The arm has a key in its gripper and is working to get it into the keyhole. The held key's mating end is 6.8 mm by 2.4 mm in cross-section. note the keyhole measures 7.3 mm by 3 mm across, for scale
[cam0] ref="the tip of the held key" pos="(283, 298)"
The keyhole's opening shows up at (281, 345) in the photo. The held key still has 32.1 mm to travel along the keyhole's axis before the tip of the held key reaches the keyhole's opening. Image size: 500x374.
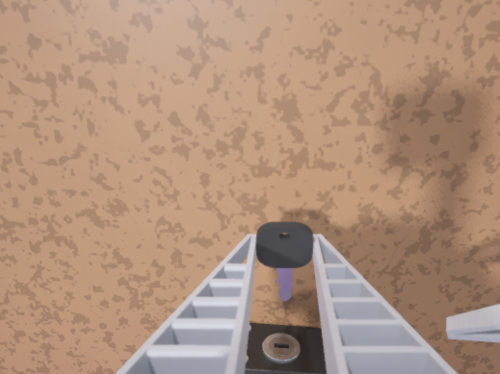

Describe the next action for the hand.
Swing the key's tail end 3 degrees right and 15 degrees farther from the camera, pivoting on its tip. Shift the key 1.6 mm right and 3.8 mm farther from the camera. Then slide it straight in.

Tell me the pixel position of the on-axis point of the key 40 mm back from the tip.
(284, 233)

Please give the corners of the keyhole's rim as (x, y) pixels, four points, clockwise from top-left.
(274, 343), (288, 344), (288, 348), (274, 347)

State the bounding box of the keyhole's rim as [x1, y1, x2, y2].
[274, 343, 288, 348]

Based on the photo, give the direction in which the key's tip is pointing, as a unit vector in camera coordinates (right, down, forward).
[0.00, 0.74, 0.67]

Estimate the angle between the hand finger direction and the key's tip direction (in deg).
73 degrees

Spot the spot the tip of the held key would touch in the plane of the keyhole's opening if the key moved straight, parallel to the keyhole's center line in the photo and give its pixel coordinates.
(277, 351)
